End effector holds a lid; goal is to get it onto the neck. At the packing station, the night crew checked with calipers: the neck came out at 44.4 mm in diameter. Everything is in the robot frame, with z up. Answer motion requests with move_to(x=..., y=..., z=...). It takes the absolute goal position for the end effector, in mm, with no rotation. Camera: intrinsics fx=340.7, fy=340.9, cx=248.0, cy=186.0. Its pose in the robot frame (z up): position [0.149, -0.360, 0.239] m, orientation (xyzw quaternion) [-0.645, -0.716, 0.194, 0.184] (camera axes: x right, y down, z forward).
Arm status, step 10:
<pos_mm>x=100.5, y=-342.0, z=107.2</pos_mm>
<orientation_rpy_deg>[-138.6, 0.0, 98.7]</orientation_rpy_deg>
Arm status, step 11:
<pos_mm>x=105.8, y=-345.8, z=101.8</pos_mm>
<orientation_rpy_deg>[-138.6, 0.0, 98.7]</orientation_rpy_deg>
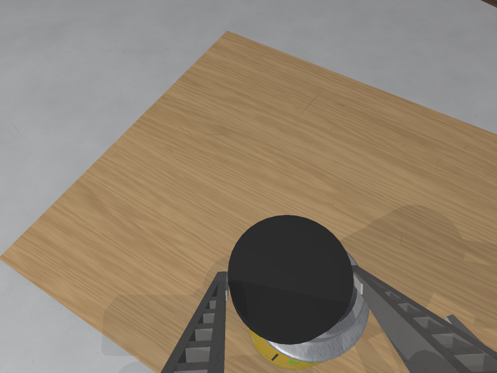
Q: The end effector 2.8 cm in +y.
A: move_to(x=105.8, y=-317.8, z=101.8)
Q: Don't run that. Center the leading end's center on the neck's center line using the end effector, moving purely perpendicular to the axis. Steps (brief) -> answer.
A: Now at x=105.8, y=-345.8, z=101.8
Move by x=-2.1, y=13.2, z=0.0
x: 105.8 - 2.1 = 103.7
y: -345.8 + 13.2 = -332.6
z: 101.8 + 0.0 = 101.8
=> move_to(x=103.7, y=-332.6, z=101.8)
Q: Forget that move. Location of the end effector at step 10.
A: x=100.5, y=-342.0, z=107.2
